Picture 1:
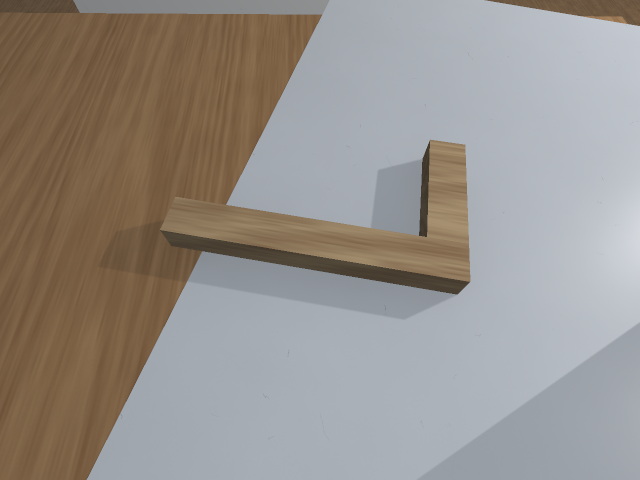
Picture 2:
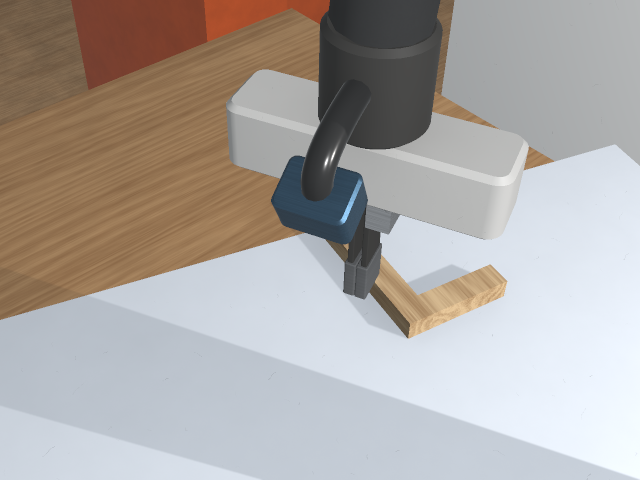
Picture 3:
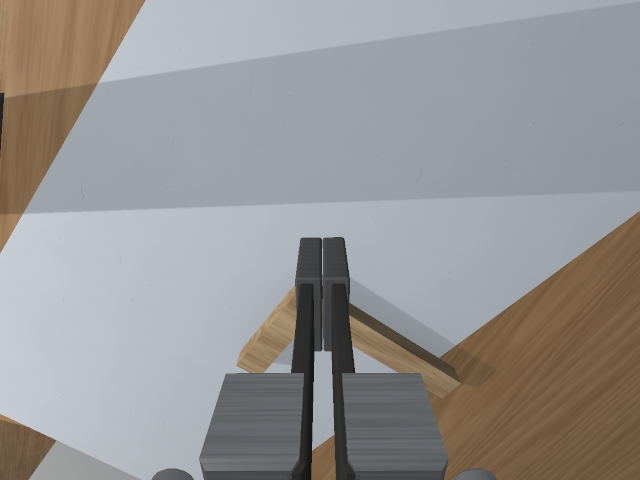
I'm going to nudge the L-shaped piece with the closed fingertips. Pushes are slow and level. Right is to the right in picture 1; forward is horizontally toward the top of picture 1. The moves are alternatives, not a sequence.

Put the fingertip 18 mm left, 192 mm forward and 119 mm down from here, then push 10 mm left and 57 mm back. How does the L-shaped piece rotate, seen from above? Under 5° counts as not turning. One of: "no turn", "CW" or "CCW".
CW

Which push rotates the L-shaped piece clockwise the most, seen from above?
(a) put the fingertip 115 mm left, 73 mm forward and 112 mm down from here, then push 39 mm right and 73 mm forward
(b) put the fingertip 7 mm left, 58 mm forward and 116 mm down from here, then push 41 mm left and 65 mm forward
(a)

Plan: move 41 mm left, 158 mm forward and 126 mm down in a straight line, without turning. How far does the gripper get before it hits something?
About 178 mm

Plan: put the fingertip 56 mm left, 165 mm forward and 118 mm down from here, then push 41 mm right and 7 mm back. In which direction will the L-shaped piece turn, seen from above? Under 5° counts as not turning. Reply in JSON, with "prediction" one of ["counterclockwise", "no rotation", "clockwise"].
{"prediction": "clockwise"}

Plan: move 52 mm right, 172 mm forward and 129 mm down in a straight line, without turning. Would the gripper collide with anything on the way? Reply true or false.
true

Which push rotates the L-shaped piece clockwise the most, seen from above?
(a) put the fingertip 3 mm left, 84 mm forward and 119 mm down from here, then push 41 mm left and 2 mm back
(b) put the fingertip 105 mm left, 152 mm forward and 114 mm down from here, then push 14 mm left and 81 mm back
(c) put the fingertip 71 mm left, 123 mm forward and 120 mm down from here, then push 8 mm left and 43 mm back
(a)

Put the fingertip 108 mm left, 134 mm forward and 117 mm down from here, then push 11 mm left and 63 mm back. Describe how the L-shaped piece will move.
It slides, and turns counterclockwise by about 35° (seen from above).

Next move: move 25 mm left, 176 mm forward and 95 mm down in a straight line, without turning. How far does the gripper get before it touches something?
All the way

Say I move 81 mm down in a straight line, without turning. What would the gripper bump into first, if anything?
Nothing

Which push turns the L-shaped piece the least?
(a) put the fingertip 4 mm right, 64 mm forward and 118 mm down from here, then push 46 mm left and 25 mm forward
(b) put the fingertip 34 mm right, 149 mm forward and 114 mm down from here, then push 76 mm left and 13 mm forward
(a)

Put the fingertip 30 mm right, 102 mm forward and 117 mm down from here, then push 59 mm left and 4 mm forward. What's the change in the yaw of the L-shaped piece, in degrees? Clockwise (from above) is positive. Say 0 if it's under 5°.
0

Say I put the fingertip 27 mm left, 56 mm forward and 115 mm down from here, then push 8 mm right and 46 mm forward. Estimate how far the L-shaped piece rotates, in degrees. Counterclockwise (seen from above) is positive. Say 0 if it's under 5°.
22

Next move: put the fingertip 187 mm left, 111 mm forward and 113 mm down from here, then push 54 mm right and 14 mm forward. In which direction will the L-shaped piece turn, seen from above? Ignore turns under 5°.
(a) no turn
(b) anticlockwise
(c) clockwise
c

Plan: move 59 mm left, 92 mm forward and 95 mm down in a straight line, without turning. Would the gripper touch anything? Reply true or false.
false
